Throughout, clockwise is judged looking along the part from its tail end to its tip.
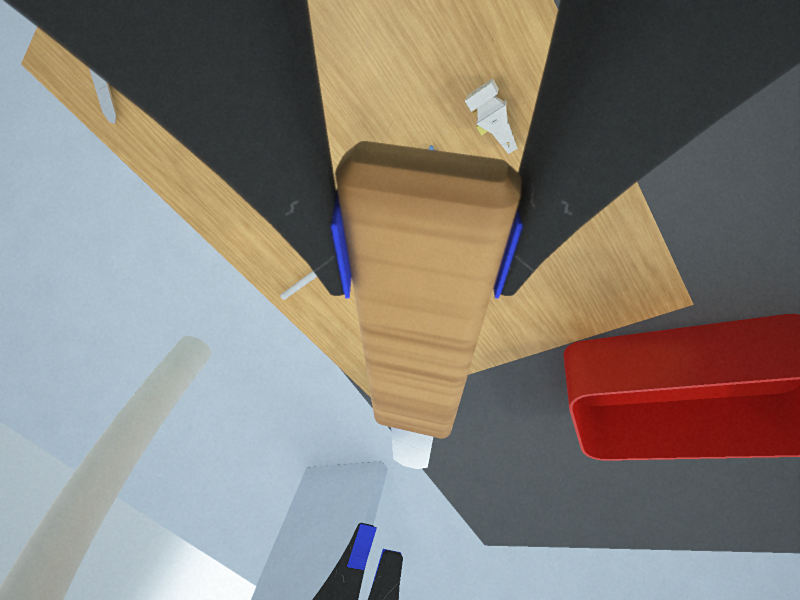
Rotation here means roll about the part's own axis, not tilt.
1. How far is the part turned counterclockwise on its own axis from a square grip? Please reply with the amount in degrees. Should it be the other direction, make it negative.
-12.9
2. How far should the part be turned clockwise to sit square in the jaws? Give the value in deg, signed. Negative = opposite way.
-12.9
